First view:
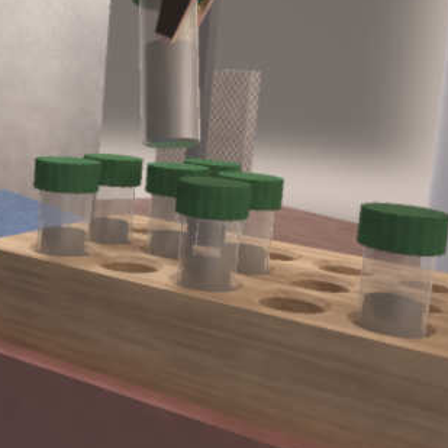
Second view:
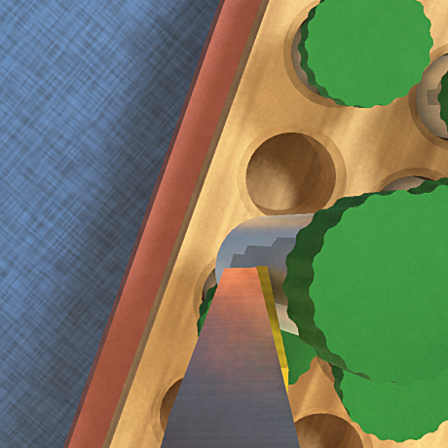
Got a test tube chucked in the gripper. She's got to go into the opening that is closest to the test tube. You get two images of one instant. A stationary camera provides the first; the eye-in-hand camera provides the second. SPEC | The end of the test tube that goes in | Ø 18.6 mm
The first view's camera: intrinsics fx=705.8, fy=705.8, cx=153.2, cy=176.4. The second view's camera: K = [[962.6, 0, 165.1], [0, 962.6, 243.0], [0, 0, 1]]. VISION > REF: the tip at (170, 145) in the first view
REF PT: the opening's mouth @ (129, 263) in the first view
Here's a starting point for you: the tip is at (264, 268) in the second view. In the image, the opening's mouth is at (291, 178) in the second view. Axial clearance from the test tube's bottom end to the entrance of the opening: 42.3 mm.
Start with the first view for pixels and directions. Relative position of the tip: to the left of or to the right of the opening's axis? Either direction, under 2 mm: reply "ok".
Right
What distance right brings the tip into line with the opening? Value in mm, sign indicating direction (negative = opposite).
-10.3
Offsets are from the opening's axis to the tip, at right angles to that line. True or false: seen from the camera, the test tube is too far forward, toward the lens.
True
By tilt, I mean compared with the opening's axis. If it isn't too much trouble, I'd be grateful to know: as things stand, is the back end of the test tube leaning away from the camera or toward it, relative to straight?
Away
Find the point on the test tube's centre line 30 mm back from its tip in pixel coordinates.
(169, 51)
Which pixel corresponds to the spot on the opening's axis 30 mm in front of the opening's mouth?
(136, 176)
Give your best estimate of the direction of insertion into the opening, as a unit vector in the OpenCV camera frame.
[-0.08, 0.99, 0.12]
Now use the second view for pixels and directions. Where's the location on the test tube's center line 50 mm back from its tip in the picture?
(377, 284)
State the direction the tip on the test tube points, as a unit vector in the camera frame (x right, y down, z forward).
[-0.18, -0.01, 0.98]
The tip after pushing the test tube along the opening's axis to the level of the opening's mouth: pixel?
(247, 234)
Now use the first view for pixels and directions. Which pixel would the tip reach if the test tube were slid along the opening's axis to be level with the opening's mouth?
(160, 275)
